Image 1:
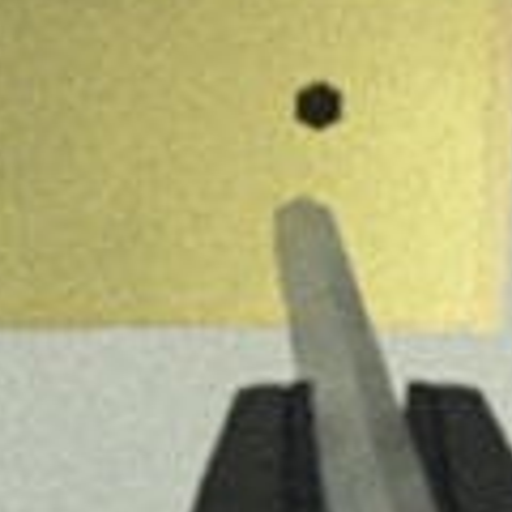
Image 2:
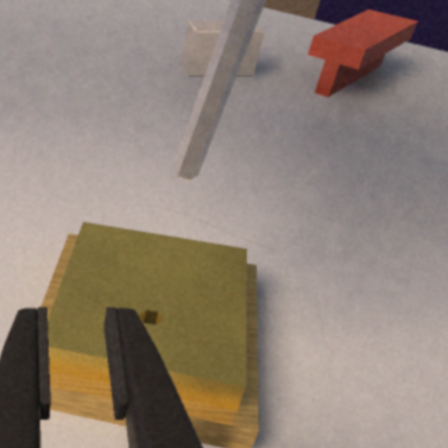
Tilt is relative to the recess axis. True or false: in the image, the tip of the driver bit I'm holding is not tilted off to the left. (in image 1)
False

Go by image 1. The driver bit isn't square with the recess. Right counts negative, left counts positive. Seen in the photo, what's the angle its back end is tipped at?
-2°

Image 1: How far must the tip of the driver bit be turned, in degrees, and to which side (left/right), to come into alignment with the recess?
2 degrees, right

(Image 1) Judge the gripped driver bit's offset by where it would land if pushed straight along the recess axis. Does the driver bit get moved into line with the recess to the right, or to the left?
right

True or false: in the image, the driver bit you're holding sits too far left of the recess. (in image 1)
True

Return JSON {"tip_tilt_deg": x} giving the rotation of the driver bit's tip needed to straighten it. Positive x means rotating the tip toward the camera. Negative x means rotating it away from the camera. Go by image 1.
{"tip_tilt_deg": 7}

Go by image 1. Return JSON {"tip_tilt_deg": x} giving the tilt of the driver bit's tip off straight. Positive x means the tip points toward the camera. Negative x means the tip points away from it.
{"tip_tilt_deg": -7}

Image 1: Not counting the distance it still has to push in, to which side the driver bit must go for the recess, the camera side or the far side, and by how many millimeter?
To the far side, 1 mm.

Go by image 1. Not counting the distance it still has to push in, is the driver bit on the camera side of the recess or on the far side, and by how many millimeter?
On the camera side, 1 mm.

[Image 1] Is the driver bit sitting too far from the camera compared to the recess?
No
